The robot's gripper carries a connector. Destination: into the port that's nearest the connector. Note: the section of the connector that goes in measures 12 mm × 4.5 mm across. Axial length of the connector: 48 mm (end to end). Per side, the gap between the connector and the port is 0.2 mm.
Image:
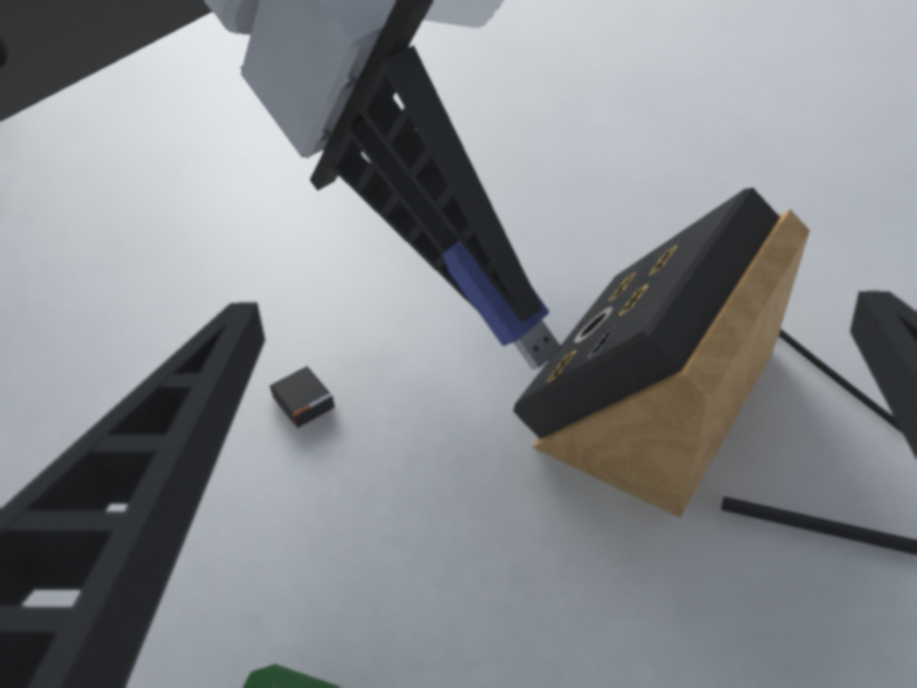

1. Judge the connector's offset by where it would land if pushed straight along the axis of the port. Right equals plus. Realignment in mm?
1.6 mm
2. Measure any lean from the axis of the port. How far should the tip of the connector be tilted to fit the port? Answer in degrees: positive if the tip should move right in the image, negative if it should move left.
+9°
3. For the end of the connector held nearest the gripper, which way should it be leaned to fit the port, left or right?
left
